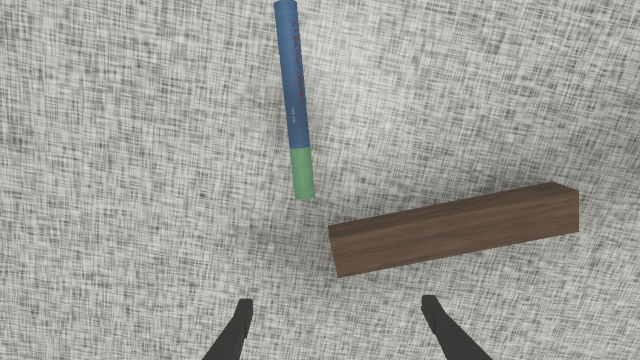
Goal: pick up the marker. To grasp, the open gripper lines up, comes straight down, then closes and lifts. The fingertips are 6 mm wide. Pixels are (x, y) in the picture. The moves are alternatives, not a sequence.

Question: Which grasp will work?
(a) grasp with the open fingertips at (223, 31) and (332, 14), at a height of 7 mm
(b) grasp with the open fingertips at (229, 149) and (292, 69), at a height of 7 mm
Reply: (a)

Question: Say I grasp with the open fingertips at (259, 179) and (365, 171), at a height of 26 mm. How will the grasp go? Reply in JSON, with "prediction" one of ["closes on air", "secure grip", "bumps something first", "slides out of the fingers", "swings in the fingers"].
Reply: {"prediction": "closes on air"}

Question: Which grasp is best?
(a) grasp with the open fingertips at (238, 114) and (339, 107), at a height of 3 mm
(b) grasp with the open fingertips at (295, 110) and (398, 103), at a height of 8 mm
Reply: (a)

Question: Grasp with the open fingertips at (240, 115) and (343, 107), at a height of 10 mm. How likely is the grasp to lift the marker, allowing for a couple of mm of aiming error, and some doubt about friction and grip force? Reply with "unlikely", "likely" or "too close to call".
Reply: too close to call
